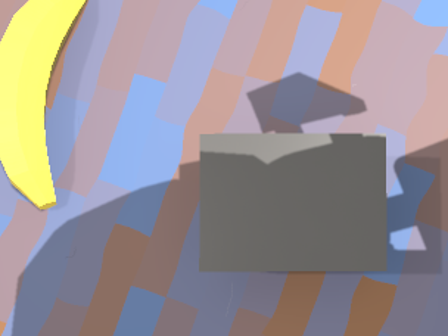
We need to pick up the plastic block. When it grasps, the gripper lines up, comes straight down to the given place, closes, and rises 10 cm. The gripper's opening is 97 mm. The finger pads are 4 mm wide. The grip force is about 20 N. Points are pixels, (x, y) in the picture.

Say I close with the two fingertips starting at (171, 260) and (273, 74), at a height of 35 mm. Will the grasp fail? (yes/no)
yes
